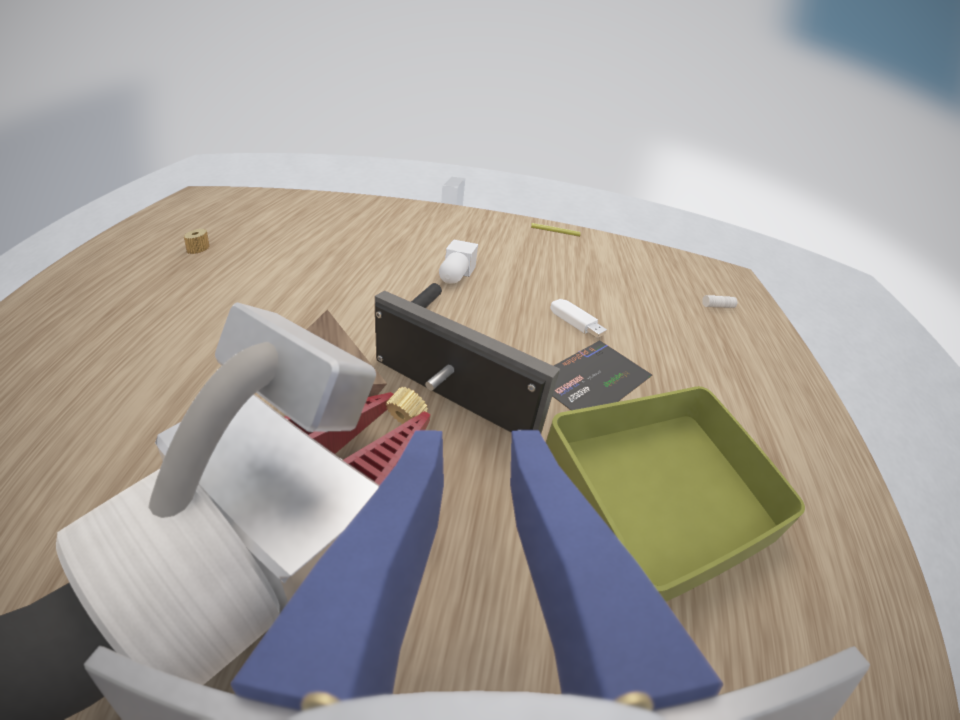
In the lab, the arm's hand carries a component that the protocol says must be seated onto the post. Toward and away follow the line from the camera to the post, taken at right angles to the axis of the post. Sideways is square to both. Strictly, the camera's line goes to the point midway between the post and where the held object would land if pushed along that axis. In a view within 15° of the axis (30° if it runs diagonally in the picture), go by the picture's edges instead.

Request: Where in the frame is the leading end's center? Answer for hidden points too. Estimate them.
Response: [413, 400]
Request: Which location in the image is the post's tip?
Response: [429, 386]
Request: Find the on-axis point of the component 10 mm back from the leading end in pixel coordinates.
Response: [402, 412]
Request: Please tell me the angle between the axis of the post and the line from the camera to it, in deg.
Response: 52
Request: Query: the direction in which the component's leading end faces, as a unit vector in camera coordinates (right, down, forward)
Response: [0.53, -0.65, 0.55]
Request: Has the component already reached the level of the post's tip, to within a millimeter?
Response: No
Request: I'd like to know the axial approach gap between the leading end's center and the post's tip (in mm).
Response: 14.1
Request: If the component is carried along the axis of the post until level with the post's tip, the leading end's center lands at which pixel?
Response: [428, 386]
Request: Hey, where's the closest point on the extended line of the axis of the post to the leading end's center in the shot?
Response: [413, 399]
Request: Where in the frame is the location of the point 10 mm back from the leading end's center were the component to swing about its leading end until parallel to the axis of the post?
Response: [401, 409]
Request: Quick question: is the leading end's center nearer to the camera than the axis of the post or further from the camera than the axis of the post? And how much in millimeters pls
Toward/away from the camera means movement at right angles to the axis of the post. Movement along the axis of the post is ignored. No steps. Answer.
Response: 0.9 mm further
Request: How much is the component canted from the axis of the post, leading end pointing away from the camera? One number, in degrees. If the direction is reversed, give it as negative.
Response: -10
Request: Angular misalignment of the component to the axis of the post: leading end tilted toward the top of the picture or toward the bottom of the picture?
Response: Up
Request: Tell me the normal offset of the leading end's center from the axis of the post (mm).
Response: 0.9
